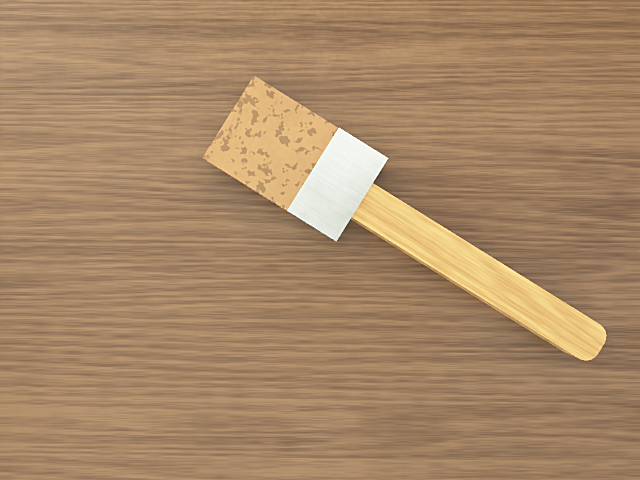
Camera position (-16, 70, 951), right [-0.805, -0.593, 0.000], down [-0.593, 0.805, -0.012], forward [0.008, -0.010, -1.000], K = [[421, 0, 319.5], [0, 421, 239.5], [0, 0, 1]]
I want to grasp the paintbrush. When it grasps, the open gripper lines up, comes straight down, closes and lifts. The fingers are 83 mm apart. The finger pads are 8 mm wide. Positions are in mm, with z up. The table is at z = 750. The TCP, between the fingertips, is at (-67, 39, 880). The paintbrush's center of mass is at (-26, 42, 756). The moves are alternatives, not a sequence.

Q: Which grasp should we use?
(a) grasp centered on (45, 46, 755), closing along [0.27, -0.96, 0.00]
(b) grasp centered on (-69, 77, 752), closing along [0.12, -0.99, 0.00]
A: (a)

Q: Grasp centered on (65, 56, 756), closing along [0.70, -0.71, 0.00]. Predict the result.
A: A finger catches its edge, and pushes it aside.

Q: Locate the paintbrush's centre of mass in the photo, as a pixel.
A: (374, 209)

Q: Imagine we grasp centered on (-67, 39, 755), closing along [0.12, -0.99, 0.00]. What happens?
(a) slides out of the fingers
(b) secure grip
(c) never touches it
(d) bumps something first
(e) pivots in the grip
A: b

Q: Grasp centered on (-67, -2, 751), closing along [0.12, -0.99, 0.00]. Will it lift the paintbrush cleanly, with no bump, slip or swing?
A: No.
